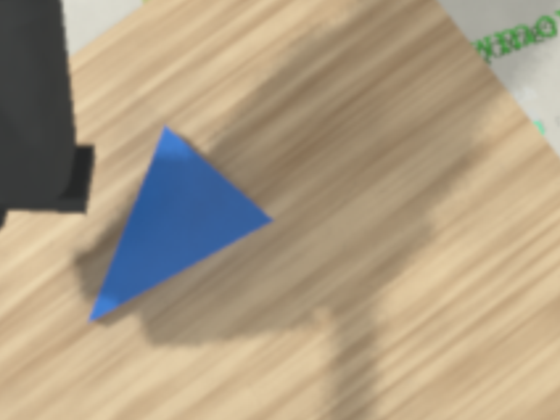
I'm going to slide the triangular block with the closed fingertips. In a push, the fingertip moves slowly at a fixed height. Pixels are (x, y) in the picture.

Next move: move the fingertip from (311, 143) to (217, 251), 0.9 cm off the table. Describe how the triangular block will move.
It slides, and turns clockwise by about 25° (seen from above).
